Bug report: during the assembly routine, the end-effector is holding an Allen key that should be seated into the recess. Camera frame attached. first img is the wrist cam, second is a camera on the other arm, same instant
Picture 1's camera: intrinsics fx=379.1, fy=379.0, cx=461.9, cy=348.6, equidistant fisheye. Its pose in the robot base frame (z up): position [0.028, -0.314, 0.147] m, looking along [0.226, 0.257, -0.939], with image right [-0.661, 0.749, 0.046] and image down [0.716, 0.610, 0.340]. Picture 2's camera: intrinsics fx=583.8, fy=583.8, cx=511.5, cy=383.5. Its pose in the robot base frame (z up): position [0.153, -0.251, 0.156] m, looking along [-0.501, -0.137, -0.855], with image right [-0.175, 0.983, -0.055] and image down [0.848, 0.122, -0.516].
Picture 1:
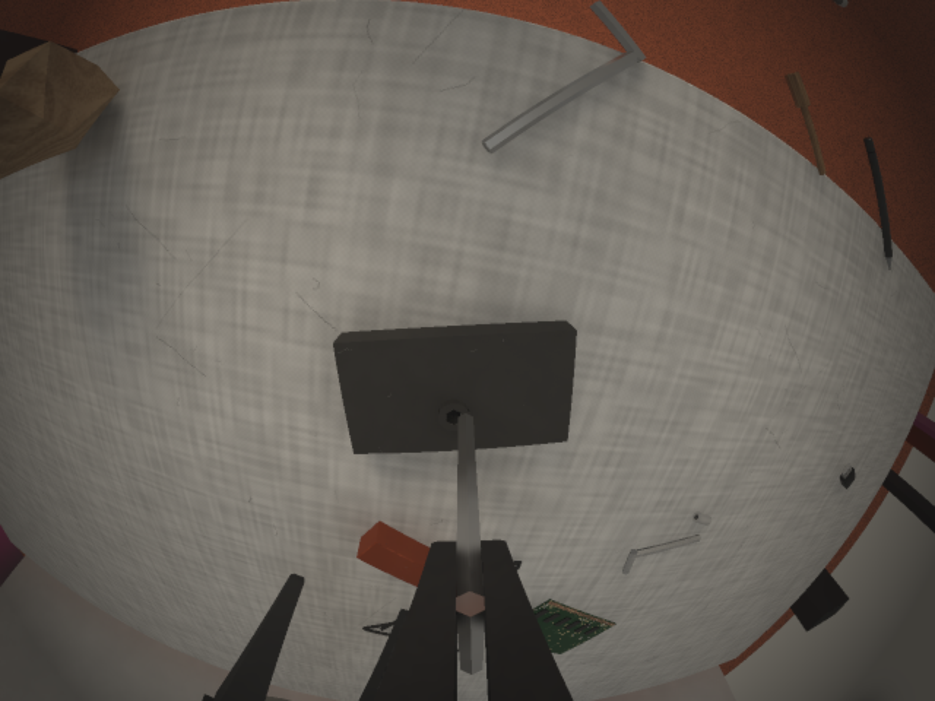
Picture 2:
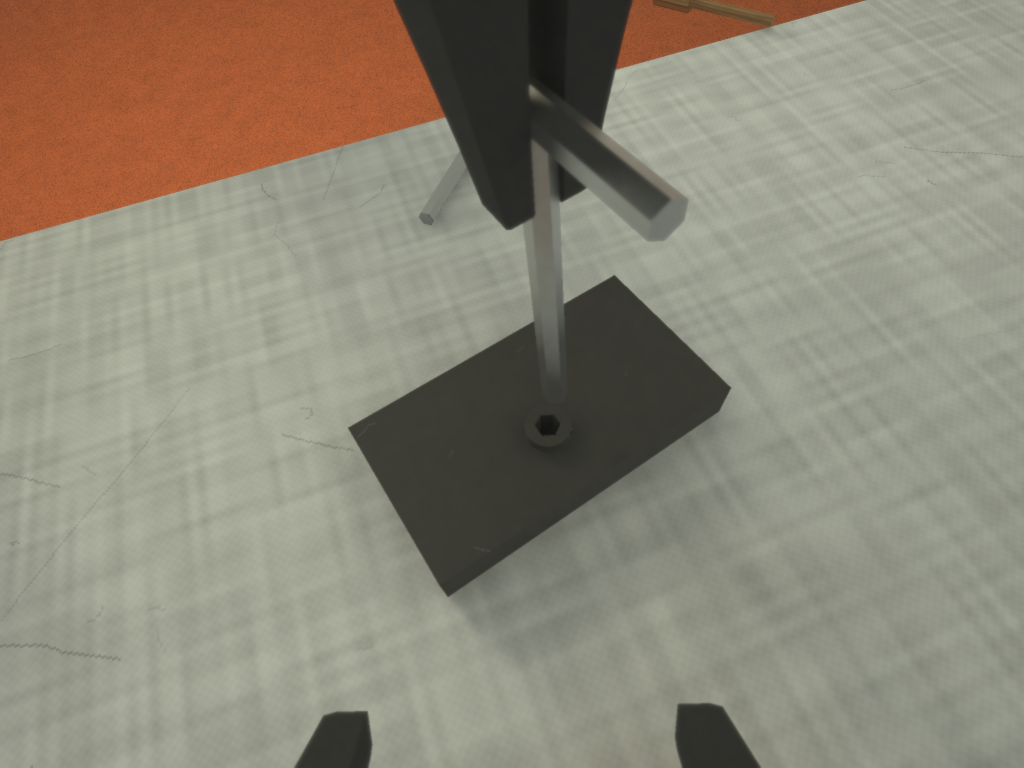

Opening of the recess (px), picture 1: [453, 417]
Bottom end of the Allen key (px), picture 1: [465, 420]
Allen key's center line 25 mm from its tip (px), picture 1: [466, 458]
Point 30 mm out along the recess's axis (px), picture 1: [456, 463]
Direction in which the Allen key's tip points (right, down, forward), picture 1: [0.00, -0.32, 0.95]
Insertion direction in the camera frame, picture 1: [-0.05, -0.34, 0.94]
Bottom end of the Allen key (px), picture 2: [554, 394]
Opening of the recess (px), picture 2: [547, 424]
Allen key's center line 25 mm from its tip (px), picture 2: [550, 339]
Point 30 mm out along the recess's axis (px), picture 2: [547, 362]
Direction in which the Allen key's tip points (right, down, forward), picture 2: [0.10, 0.51, 0.85]
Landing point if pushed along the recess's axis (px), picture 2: [554, 408]
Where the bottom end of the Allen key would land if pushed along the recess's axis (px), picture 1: [464, 410]

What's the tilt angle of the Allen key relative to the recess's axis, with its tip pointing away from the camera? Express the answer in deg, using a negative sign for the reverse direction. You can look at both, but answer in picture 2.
0

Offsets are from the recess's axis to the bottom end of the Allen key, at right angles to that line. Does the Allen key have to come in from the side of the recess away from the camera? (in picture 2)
Yes

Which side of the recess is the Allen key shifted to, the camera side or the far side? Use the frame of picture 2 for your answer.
The far side, 5 mm.

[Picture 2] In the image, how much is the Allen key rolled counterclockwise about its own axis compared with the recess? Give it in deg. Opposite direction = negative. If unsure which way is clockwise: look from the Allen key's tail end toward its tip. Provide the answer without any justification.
-1

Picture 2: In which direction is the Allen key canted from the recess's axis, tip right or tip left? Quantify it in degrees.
3 degrees right

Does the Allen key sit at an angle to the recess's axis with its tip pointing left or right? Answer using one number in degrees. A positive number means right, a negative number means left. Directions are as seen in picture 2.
3

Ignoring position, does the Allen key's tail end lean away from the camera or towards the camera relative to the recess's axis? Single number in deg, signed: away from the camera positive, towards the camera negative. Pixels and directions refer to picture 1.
-1

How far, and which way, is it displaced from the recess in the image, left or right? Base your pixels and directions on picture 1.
4 mm right
